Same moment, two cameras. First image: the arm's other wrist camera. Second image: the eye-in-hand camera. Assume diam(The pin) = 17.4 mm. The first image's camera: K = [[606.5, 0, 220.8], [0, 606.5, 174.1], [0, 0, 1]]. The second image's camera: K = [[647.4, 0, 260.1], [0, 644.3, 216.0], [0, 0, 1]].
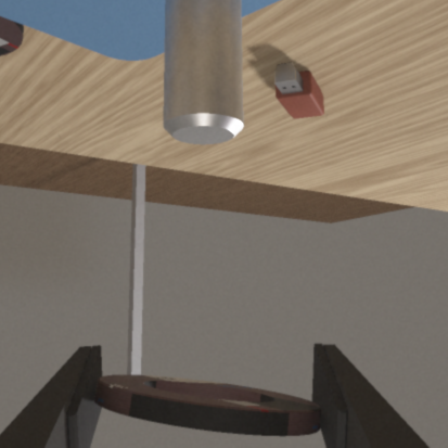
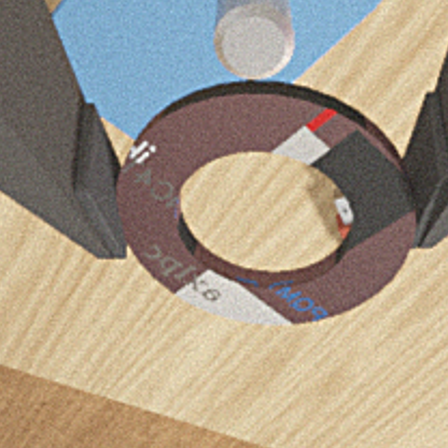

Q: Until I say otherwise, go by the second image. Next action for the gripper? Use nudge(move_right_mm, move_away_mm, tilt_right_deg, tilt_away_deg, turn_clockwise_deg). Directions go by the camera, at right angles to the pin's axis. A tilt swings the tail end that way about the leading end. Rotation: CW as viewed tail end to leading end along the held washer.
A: nudge(-1.2, -1.9, 7, 0, 0)
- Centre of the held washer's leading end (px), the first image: (209, 390)
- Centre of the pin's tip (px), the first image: (203, 135)
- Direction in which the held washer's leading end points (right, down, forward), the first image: [0.12, -0.96, 0.24]
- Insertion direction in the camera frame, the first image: [-0.01, -0.97, 0.24]
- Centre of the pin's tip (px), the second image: (254, 47)
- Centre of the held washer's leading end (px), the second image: (265, 209)
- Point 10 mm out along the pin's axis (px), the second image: (254, 68)
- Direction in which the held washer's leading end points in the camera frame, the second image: [0.11, -0.64, 0.76]
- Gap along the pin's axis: 52.4 mm
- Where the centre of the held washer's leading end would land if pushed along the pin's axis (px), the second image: (259, 55)
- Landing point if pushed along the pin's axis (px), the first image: (208, 138)
